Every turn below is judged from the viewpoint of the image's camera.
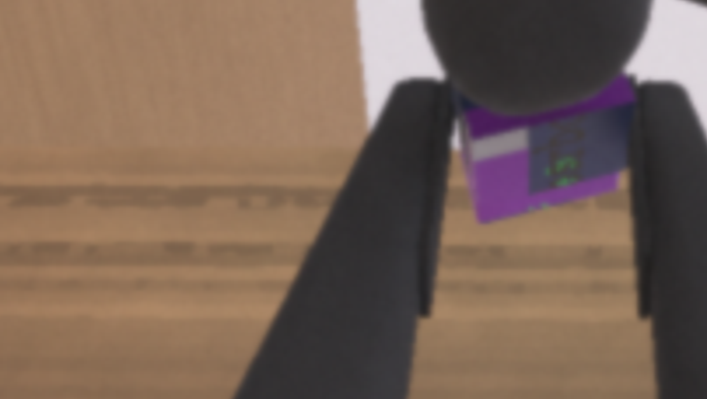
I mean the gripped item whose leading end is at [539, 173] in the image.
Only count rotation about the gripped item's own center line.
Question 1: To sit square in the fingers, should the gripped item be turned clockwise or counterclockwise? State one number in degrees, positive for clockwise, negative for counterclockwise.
16
